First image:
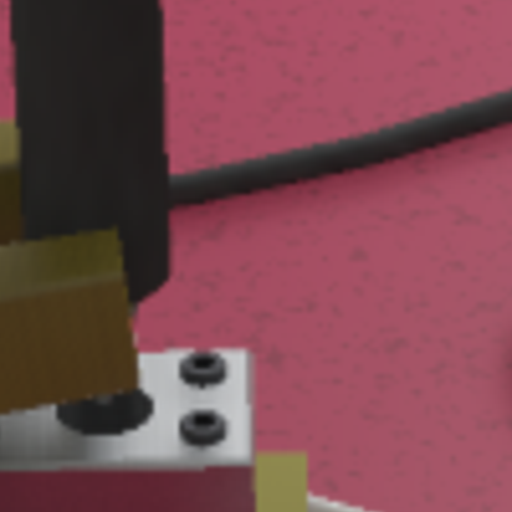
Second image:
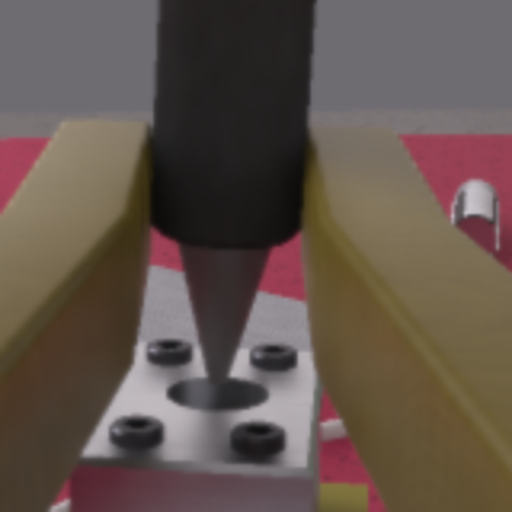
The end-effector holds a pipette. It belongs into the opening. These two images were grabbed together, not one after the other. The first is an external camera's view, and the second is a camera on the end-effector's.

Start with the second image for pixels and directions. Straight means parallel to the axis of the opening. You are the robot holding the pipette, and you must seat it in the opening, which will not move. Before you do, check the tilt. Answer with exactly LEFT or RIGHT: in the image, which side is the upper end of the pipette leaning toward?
RIGHT
